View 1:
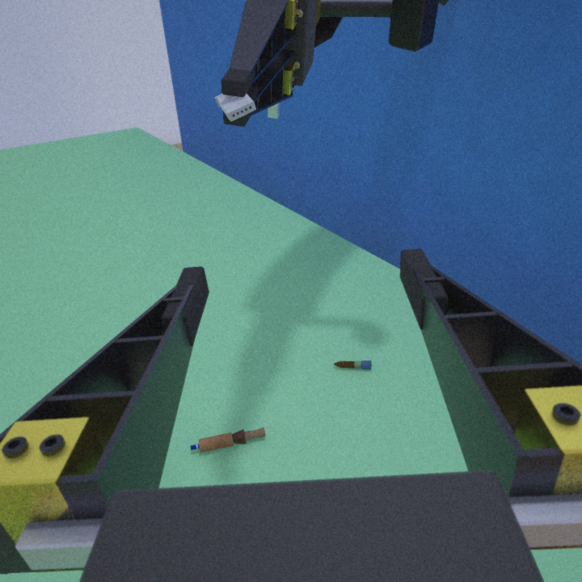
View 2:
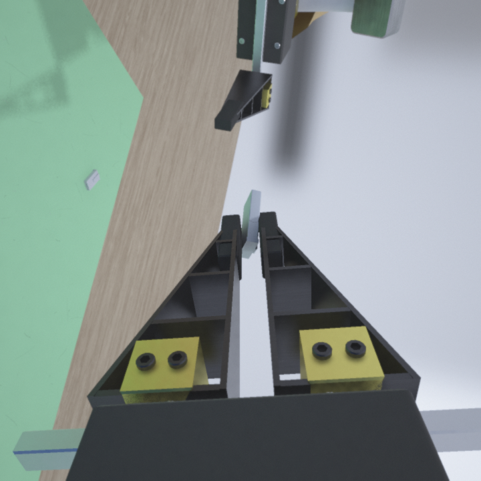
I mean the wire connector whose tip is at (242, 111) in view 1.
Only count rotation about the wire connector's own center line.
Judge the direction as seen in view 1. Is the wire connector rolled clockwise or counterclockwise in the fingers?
Counterclockwise
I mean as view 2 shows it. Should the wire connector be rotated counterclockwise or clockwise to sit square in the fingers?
Counterclockwise
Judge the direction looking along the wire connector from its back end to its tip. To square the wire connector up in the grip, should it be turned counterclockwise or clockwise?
Counterclockwise
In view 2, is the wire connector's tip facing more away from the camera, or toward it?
Away
